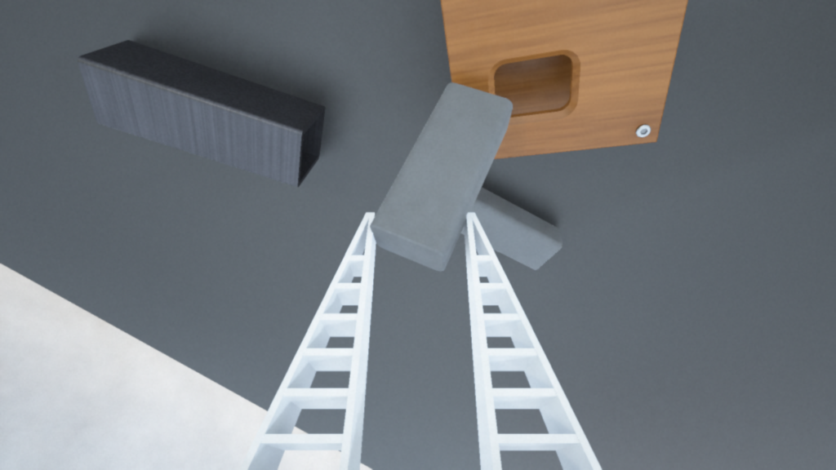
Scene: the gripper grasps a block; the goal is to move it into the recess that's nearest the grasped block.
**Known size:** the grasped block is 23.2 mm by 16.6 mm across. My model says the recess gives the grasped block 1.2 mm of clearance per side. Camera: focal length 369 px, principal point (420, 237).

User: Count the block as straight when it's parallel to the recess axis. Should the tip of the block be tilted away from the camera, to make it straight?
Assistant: Yes

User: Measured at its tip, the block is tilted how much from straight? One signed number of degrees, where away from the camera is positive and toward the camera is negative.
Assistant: -21.3°

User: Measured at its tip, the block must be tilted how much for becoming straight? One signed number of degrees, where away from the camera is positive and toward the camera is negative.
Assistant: +21.3°

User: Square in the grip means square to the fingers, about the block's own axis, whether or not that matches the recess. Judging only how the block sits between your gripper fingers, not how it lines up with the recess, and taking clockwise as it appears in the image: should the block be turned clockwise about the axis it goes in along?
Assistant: Yes

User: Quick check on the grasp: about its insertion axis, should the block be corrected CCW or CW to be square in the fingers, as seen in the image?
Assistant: CW

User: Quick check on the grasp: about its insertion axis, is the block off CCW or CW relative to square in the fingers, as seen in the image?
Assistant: CCW

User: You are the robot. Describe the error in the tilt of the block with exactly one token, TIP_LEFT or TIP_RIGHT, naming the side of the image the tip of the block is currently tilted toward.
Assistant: TIP_RIGHT

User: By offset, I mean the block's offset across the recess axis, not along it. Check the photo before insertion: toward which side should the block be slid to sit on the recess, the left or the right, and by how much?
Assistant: The right, 18.7 mm

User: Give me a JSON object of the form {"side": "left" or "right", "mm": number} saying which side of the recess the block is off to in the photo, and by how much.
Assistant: {"side": "left", "mm": 18.7}

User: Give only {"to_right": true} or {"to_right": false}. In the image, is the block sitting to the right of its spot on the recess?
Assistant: {"to_right": false}

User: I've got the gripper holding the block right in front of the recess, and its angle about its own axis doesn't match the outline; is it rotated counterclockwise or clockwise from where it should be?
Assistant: It's rotated 16.2° clockwise from where it should be.

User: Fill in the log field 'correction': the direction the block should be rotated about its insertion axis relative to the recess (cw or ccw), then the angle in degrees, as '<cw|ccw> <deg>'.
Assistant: ccw 16.2

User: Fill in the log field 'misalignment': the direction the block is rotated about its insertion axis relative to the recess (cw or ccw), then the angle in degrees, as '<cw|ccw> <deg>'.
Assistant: cw 16.2
